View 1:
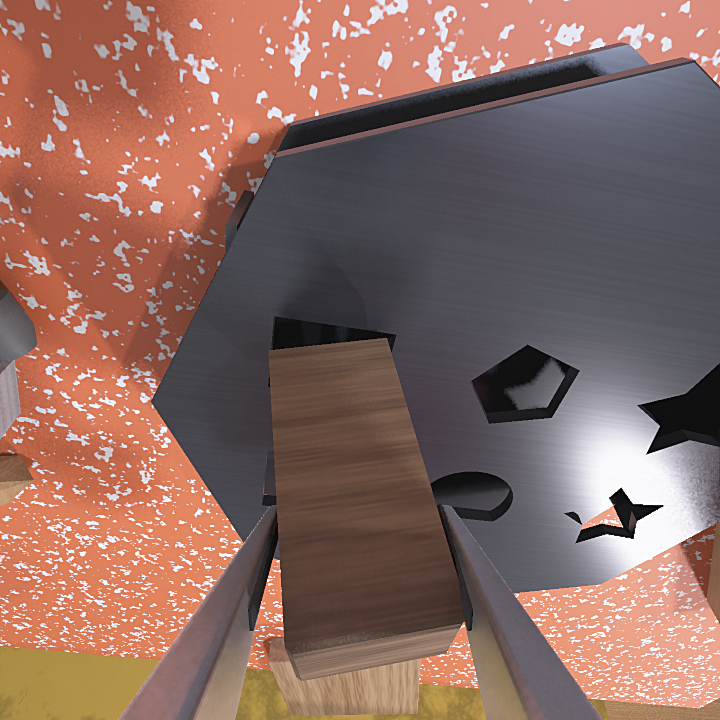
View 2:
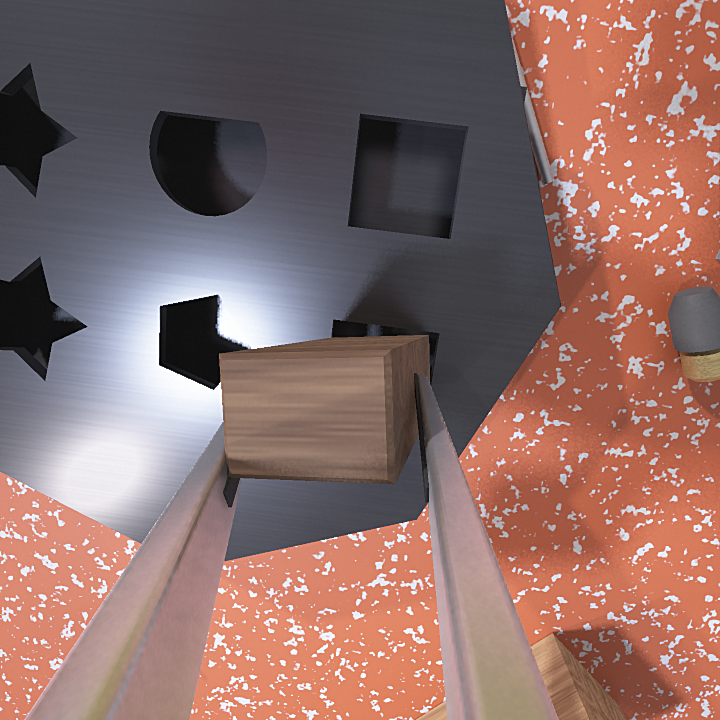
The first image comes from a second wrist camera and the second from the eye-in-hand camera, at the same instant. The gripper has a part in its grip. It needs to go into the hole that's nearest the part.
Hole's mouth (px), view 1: (329, 361)
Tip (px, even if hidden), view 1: (329, 370)
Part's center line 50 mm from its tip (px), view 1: (355, 525)
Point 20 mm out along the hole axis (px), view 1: (326, 405)
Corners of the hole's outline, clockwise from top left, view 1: (273, 316), (396, 334), (378, 401), (268, 386)
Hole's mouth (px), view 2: (381, 365)
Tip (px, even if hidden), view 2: (380, 372)
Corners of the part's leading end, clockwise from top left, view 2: (334, 341), (425, 338), (427, 405), (336, 404)
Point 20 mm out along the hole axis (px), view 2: (380, 380)
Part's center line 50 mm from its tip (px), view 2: (341, 395)
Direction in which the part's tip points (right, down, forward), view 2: [0.23, -0.10, 0.97]
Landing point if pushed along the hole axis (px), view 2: (380, 368)
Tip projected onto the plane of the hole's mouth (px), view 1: (330, 358)
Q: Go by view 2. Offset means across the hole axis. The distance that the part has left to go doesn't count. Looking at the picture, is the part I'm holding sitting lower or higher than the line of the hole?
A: lower
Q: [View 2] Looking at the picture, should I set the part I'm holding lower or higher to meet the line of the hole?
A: higher
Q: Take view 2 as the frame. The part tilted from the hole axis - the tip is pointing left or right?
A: Right
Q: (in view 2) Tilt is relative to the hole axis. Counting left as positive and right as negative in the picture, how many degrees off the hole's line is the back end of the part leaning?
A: 10°
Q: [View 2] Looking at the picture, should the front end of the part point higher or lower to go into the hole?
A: higher
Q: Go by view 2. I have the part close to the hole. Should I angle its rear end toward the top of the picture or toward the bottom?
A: Bottom
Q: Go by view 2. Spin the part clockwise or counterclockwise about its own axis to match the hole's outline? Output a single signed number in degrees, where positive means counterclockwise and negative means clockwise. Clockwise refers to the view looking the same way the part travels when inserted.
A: -10
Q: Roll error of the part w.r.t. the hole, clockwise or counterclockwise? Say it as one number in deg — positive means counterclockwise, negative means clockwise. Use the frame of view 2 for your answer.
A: 10
